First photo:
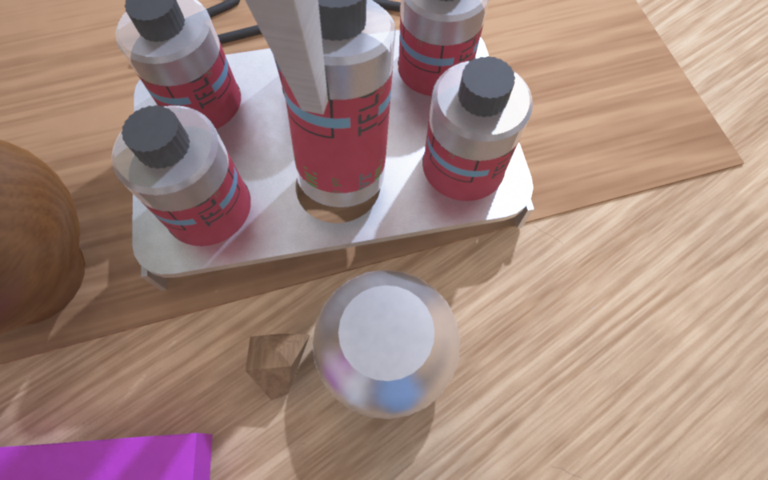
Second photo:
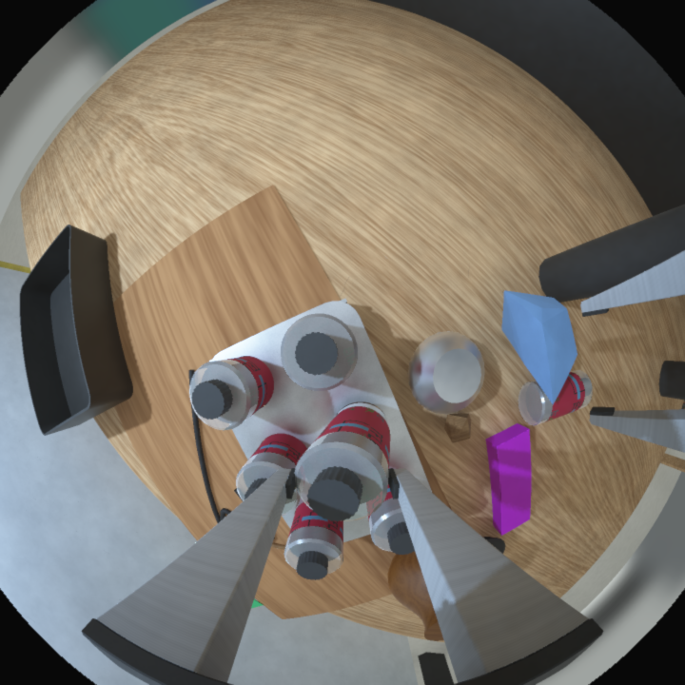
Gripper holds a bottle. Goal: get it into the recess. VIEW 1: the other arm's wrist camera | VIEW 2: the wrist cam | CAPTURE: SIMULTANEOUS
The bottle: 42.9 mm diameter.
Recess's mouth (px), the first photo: [338, 184]
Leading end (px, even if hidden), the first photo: [341, 175]
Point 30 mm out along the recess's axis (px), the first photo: [332, 152]
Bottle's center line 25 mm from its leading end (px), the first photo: [339, 138]
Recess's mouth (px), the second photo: [360, 429]
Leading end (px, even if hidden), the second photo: [361, 430]
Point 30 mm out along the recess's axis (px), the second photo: [363, 443]
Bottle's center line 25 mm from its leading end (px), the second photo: [356, 442]
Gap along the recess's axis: 10 mm
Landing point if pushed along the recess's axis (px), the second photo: [360, 426]
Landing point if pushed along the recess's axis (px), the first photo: [342, 185]

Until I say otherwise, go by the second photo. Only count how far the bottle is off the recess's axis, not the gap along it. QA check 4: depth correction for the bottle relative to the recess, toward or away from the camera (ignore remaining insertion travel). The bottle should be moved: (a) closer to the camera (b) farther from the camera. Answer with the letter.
b

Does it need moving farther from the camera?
Yes.

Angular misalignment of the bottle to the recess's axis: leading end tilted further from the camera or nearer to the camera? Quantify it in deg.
3 deg further
